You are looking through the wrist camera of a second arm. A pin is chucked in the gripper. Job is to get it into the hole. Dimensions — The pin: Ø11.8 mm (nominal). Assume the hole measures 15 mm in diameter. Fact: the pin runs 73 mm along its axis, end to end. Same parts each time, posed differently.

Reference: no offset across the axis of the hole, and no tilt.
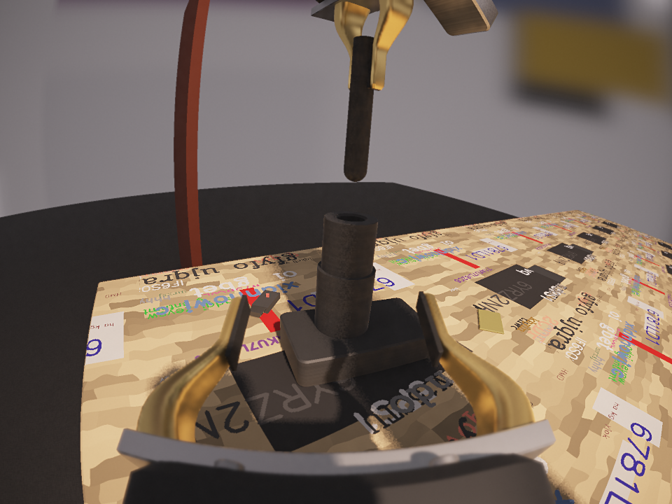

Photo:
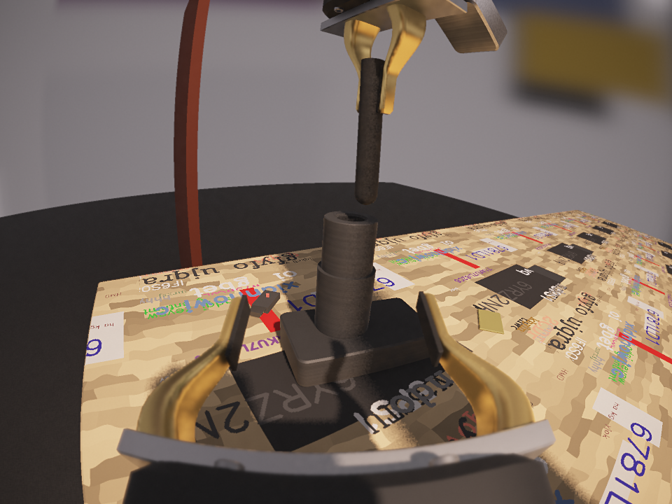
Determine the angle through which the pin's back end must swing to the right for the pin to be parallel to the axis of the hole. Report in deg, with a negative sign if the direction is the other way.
+2
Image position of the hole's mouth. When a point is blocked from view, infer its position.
(351, 217)
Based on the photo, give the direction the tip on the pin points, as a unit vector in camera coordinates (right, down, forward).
[-0.04, 0.94, 0.34]

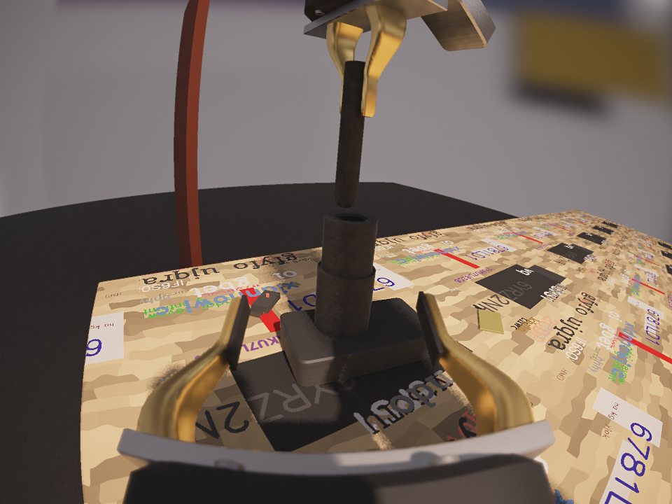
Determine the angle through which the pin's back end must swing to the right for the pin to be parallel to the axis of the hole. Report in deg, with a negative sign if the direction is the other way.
0
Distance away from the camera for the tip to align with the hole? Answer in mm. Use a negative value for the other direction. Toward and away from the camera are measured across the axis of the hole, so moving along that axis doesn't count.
+0.2
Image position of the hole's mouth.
(351, 217)
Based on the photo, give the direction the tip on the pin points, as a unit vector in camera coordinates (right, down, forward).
[-0.08, 0.93, 0.36]

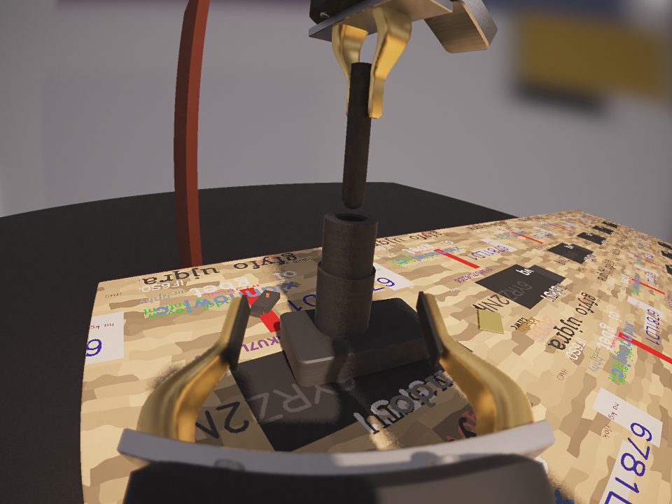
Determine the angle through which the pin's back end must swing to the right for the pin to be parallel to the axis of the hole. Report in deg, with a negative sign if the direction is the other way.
0
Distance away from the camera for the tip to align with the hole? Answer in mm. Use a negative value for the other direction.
+0.2
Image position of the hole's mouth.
(351, 217)
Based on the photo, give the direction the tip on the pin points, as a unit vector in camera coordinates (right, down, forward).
[-0.07, 0.94, 0.34]

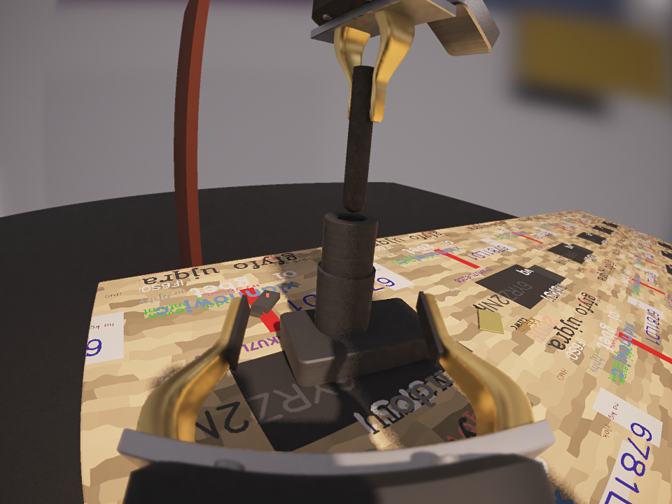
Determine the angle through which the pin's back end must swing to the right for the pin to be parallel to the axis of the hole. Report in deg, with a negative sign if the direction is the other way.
0
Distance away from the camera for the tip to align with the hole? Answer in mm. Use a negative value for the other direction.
+0.3
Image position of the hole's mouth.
(351, 217)
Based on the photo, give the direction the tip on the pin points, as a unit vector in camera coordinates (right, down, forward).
[-0.08, 0.94, 0.35]

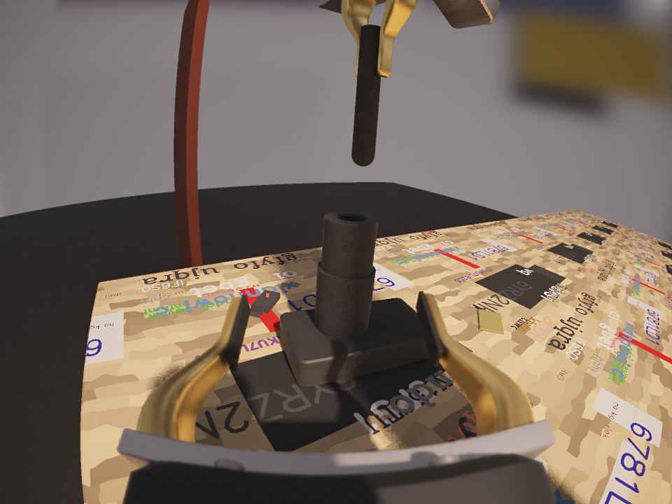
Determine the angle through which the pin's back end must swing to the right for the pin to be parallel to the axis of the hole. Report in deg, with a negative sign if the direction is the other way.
0
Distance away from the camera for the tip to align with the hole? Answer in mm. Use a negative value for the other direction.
-2.6
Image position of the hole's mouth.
(351, 217)
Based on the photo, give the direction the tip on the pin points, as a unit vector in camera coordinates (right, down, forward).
[-0.07, 0.94, 0.33]
